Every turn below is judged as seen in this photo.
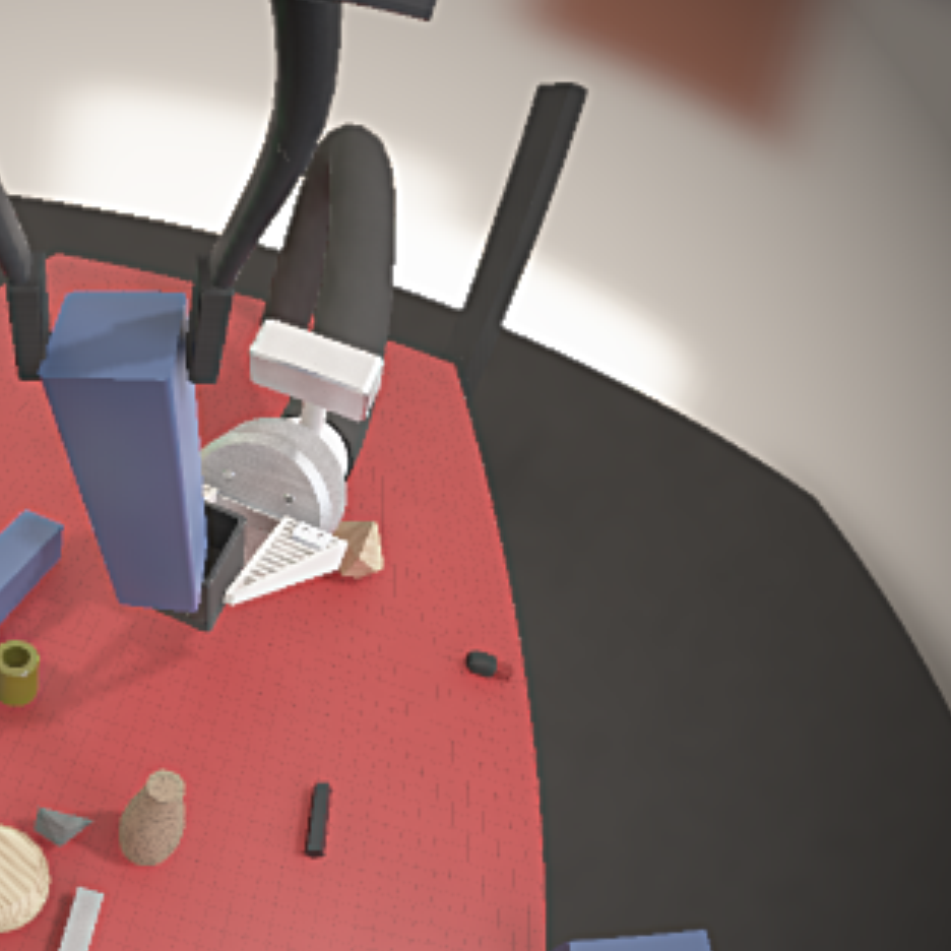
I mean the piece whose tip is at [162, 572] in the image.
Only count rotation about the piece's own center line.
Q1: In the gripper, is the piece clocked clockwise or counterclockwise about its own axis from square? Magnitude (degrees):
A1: 9.7 deg clockwise
